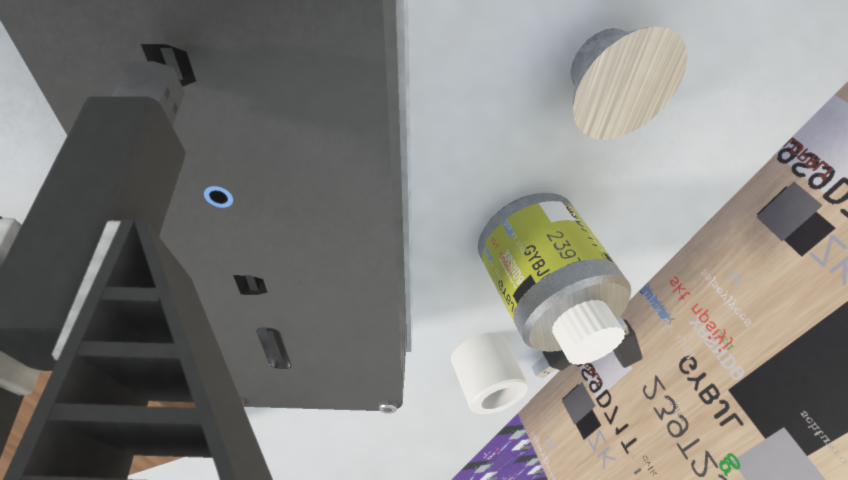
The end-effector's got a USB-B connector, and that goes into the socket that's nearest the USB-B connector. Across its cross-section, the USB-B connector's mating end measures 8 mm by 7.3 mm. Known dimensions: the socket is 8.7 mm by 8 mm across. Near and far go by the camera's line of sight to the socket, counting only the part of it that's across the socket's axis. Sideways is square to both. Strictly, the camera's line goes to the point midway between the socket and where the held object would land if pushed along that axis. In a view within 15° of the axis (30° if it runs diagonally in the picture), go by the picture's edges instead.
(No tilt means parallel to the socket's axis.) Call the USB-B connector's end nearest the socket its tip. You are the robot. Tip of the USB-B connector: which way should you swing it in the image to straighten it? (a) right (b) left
a

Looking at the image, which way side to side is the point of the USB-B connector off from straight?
Left

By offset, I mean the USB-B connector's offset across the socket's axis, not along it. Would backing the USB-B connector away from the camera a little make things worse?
No

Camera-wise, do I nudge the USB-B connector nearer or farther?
farther

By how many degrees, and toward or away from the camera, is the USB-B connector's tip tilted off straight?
5 degrees, toward the camera.
